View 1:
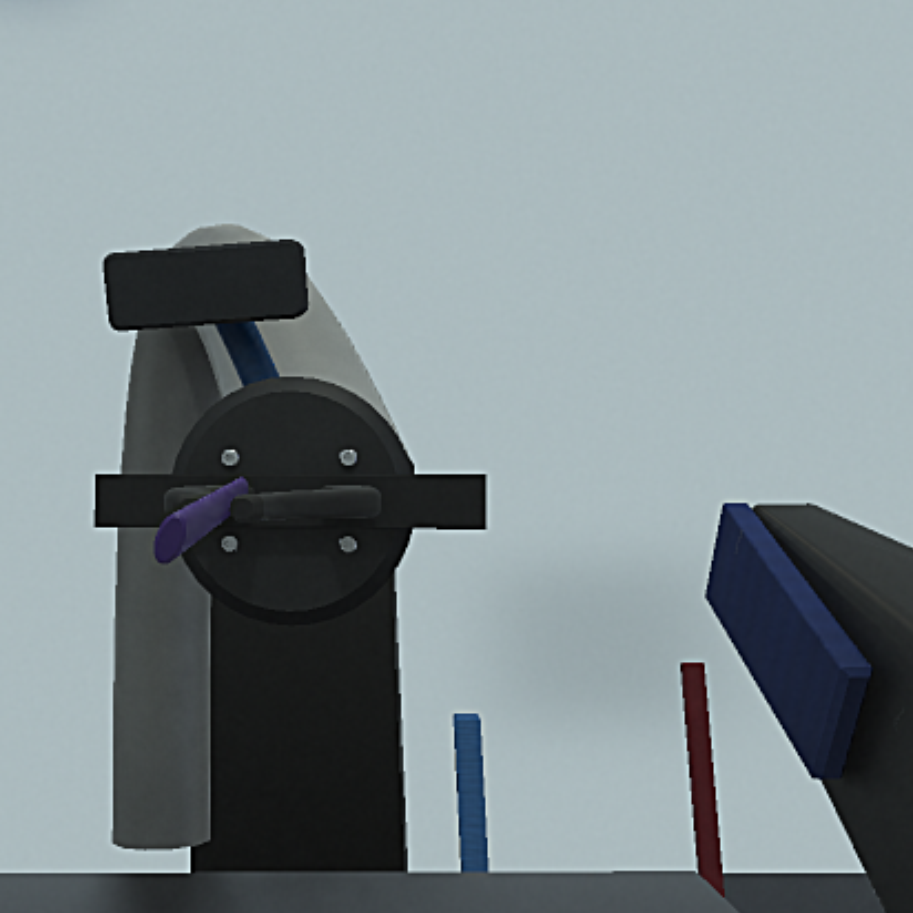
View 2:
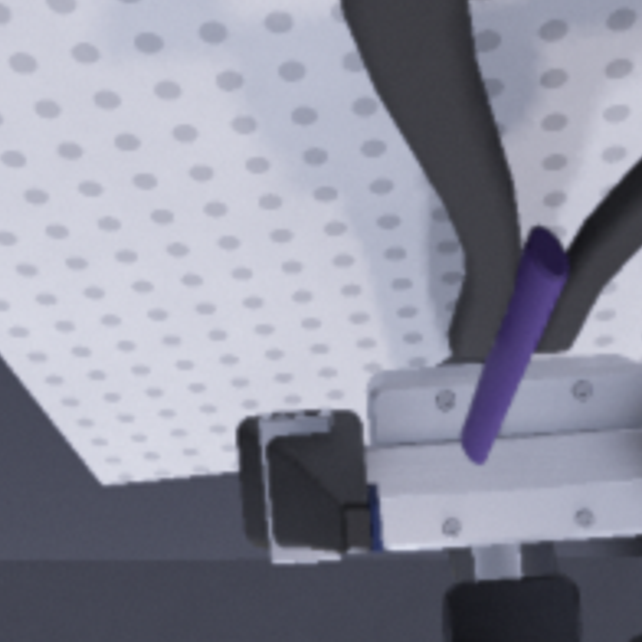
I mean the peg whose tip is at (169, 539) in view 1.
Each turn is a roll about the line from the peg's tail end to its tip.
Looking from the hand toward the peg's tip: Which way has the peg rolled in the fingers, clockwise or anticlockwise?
anticlockwise

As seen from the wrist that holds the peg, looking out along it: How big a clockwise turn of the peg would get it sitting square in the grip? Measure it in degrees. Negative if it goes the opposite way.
21
